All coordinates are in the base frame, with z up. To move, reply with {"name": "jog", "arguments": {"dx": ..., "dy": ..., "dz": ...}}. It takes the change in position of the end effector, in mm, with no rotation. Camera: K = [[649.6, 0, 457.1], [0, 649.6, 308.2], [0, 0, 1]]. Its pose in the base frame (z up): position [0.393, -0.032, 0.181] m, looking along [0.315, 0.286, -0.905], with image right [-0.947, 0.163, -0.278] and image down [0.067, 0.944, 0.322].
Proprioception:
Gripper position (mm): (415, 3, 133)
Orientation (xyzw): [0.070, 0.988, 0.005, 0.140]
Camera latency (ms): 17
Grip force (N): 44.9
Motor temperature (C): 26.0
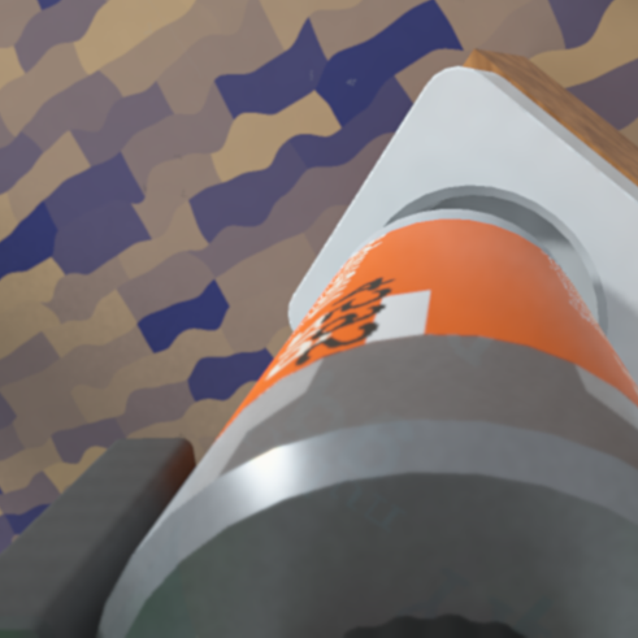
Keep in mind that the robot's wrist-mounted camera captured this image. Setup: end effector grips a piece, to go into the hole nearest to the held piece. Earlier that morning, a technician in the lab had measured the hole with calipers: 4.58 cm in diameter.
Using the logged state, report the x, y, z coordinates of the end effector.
(415, 3, 133)

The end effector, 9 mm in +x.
{"name": "jog", "arguments": {"dx": 9, "dy": 0, "dz": 0}}

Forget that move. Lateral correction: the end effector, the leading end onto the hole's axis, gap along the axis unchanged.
{"name": "jog", "arguments": {"dx": -1, "dy": 0, "dz": 0}}
